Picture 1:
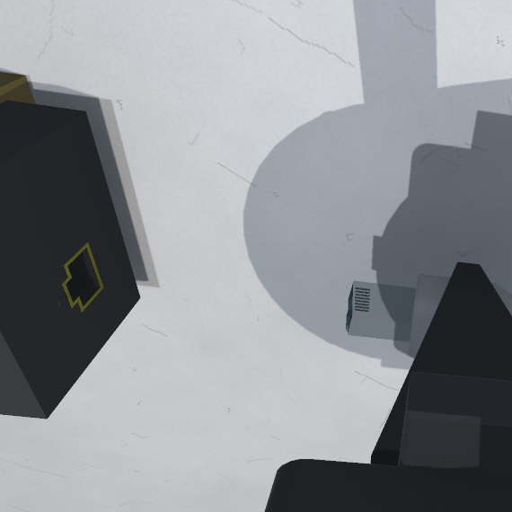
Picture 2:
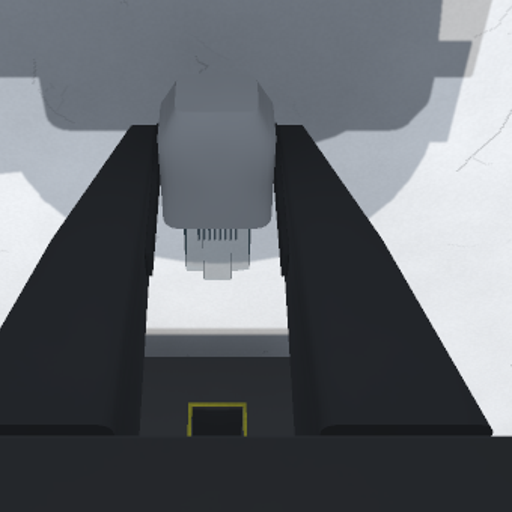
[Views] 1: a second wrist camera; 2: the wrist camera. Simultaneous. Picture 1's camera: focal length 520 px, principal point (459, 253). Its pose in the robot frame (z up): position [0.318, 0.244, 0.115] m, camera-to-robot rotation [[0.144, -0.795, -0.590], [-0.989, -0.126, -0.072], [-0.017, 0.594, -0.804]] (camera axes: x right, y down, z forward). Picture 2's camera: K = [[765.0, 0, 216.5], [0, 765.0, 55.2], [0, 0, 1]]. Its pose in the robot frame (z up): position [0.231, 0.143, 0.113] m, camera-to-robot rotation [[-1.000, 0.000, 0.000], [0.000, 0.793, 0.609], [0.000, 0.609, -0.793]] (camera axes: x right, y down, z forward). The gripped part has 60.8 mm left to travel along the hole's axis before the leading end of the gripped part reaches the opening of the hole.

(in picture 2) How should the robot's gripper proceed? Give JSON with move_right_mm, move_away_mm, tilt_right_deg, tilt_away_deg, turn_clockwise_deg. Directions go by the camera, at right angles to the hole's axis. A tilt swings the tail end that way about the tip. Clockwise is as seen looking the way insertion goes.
{"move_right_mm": 0.0, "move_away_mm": -0.2, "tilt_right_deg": 0, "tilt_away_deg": 0, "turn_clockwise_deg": 0}
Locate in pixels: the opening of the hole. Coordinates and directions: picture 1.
(84, 277)
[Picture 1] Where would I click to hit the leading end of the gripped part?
(350, 307)
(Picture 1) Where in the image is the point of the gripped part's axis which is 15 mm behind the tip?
(412, 315)
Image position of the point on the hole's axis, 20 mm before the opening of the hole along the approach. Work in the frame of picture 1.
(174, 287)
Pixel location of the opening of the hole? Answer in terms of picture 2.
(217, 421)
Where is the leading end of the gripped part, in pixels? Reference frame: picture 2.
(217, 256)
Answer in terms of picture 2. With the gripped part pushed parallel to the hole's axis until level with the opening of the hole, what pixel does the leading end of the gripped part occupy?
(217, 420)
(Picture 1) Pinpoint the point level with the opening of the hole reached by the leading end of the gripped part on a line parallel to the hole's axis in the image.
(85, 276)
